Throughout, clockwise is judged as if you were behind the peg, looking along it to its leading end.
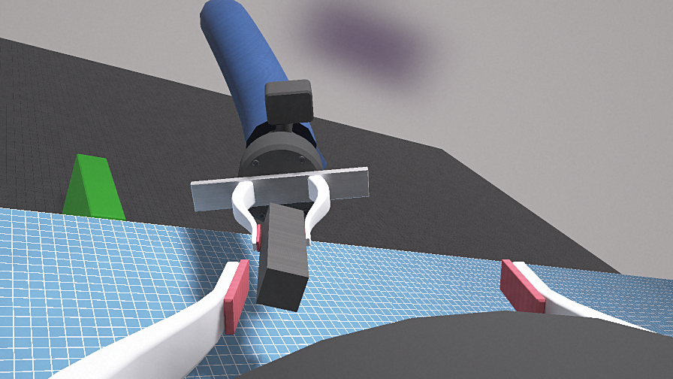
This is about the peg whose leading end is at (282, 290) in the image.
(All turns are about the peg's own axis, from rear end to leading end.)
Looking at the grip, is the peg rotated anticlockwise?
Yes
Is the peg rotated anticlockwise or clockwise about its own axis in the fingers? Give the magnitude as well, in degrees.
21° anticlockwise
